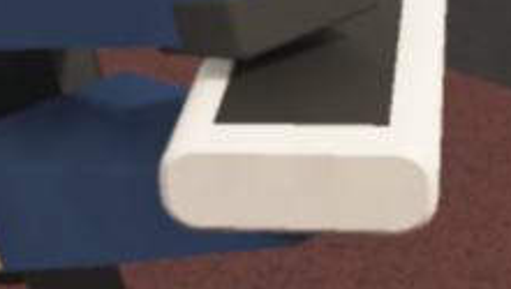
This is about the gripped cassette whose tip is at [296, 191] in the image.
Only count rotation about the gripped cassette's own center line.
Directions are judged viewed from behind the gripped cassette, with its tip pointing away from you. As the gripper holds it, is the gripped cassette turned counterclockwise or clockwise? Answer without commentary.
Counterclockwise
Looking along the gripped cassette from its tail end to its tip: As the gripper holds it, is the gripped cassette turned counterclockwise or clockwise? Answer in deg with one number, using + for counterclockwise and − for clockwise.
+13
